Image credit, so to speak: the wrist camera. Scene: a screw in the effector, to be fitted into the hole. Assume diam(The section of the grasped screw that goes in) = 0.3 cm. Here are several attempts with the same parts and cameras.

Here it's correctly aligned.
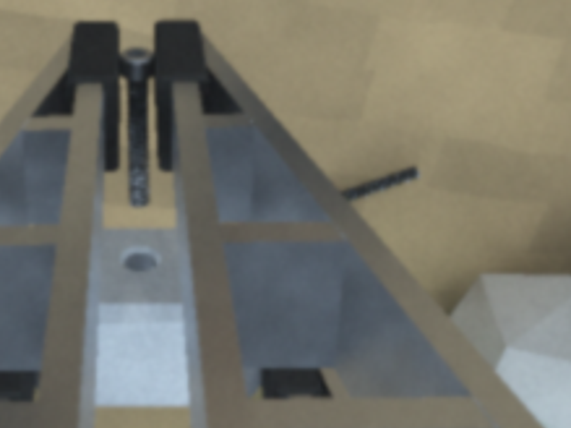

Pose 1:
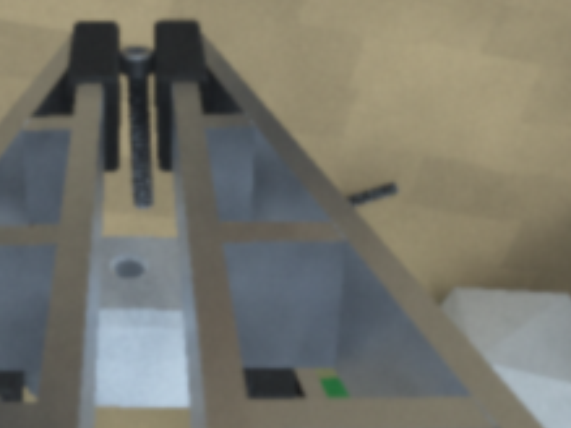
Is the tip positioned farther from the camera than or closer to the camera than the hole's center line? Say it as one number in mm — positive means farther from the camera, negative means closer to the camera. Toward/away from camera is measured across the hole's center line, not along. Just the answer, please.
-5.6
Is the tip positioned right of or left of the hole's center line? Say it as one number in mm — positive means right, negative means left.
1.8
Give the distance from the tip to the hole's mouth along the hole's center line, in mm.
14.6

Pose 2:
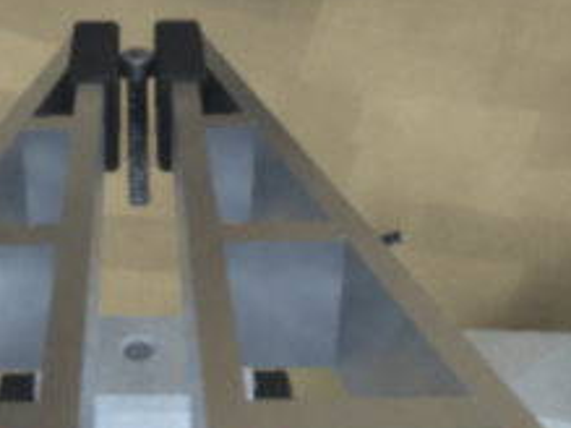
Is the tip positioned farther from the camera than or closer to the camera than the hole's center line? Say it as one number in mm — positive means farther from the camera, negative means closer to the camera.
-3.8
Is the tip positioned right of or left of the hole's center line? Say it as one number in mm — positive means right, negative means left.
0.5
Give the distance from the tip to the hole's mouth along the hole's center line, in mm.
28.9

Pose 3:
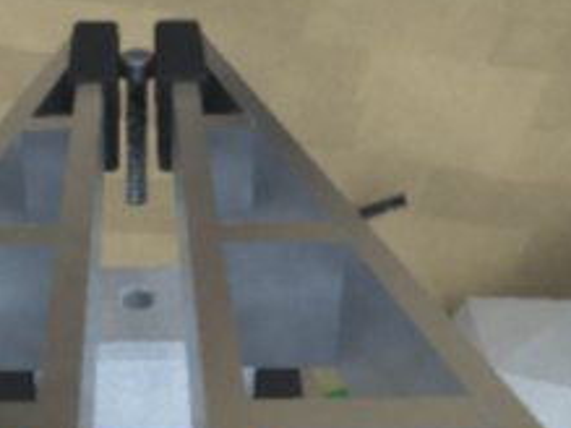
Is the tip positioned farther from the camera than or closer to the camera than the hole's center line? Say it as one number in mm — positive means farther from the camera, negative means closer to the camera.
-3.1
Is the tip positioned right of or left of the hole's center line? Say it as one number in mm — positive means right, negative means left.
0.1
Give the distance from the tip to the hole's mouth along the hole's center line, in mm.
18.8

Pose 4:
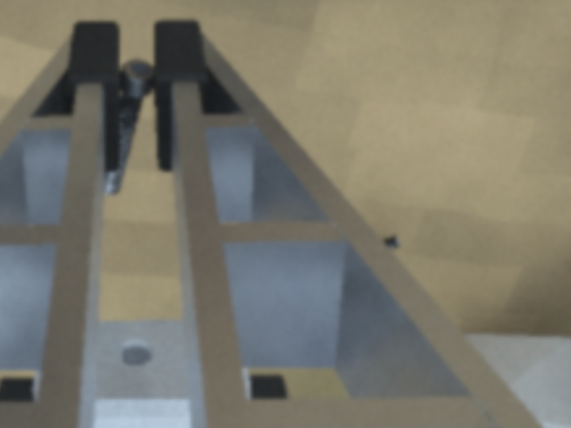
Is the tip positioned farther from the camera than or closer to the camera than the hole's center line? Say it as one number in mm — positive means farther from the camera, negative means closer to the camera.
0.1
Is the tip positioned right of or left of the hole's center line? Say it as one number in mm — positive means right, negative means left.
-3.2
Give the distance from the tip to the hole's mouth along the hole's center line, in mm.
29.8
